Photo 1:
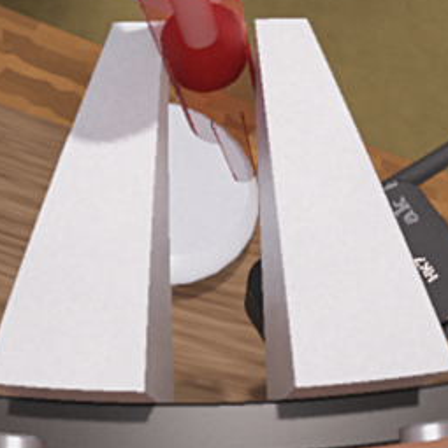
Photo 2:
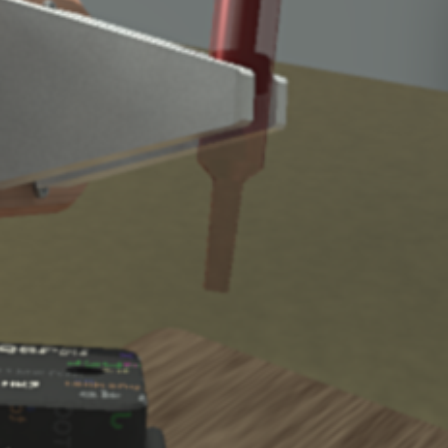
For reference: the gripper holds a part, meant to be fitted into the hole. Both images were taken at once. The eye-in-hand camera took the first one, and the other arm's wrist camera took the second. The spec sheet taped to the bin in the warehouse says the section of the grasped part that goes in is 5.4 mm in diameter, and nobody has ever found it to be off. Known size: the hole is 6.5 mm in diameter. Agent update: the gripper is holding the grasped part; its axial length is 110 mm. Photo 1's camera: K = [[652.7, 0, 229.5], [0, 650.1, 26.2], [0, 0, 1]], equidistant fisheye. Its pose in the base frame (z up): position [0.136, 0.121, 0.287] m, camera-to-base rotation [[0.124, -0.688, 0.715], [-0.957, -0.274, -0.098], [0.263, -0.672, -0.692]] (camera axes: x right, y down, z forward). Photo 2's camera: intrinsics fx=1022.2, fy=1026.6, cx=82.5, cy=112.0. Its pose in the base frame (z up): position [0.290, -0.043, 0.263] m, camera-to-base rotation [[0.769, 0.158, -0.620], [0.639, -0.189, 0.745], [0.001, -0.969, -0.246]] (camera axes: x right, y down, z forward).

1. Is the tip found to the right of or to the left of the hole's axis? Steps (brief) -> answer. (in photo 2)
Tip at [215, 291], hole at [85, 370]
Gap along the axis ≈ 12.2 mm
Pushed straight in, it lands at [212, 361]
Its miss has a component of 127.1 px to the right
Scale that way ≈ 5.91 px/mm
Offset = 127.1 / 5.91 = 21.5 mm
So: right
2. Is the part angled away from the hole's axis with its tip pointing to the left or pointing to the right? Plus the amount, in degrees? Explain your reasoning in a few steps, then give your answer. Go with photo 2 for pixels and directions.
Tip at [215, 291]
50 mm back along its center line: [246, 16]
If it were straight, that would be at [227, 6]
The difference has a component of 22.1 px to the right
At about 5.6 px/mm, that's 22.1 / 5.6 = 3.9 mm
Its rear end leans asin(3.9 / 50) = 4° that way, so its tip points to the left
So: 4° left
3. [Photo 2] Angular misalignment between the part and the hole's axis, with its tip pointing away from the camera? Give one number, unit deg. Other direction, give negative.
-8
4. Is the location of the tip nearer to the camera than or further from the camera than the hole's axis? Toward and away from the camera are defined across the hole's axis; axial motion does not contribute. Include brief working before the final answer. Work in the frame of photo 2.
Photo 2: tip at [215, 291], hole at [85, 370]
Photo 1: tip at [243, 172], hole at [352, 258]
Let g be the gap along the axis, d the offset away from photo 2's camera, and s the offset to the right in photo 2
s ≈ 21.5 mm
In photo 2 it looks 14.4 mm out along the axis: 0.98 g + 0.22 d - 0.01 s = 14.4
In photo 1 it looks 3.8 mm out along the axis: 0.35 g - 0.81 d + 0.46 s = 3.8
Solving: g = 12.1 mm, d = 12.7 mm
So: further
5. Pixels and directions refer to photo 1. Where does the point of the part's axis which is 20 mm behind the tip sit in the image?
[226, 119]
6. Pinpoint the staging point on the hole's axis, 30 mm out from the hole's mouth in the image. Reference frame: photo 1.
[386, 199]
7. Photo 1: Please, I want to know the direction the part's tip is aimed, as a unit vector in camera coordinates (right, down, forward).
[0.15, 0.61, 0.78]
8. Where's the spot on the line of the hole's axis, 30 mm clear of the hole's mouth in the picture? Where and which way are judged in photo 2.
[93, 187]
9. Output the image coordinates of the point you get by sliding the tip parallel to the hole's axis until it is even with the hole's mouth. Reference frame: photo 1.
[242, 198]
